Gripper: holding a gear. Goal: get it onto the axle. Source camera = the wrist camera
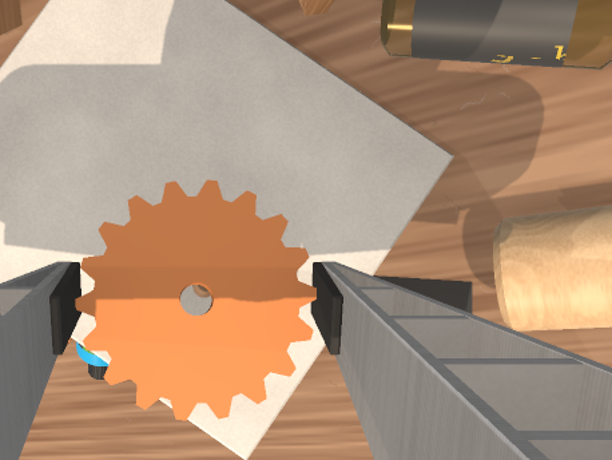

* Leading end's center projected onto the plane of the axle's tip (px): x=195, y=300
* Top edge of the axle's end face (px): x=205, y=276
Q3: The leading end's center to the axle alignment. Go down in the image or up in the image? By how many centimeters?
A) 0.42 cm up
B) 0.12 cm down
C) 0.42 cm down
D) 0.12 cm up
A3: A
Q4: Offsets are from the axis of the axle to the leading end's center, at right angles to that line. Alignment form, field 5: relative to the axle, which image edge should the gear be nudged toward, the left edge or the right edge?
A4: Right edge
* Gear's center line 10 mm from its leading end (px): x=196, y=299
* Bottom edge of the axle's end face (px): x=205, y=291
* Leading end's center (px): x=195, y=300
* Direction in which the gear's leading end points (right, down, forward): [-0.02, 0.06, 1.00]
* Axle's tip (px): x=205, y=283
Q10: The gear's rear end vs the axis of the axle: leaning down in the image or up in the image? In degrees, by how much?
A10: 0°
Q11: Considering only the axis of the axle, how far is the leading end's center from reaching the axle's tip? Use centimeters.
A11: Unclear when looking along the axis: about 0.40 to 2.20 cm. A side view would settle it.
